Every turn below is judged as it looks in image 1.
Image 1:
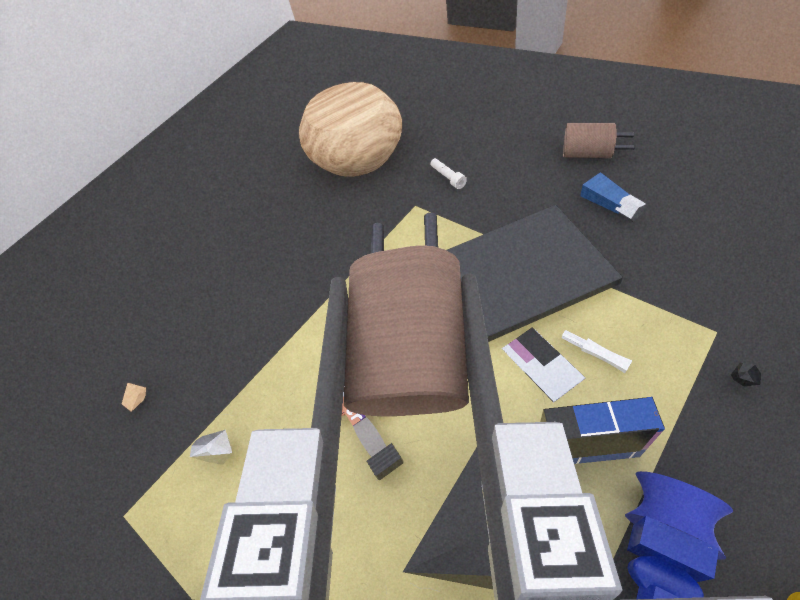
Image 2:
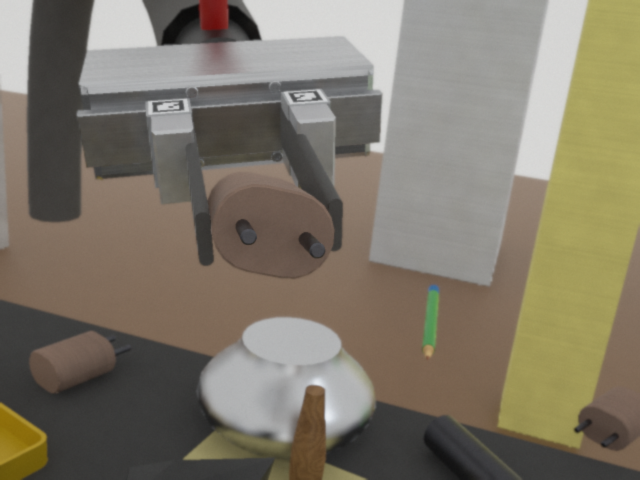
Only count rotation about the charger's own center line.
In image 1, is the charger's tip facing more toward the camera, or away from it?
Away
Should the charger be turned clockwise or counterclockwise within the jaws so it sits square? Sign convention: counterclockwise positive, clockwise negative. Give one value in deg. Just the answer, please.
-17.4
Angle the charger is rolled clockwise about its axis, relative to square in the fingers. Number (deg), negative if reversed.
-17.4
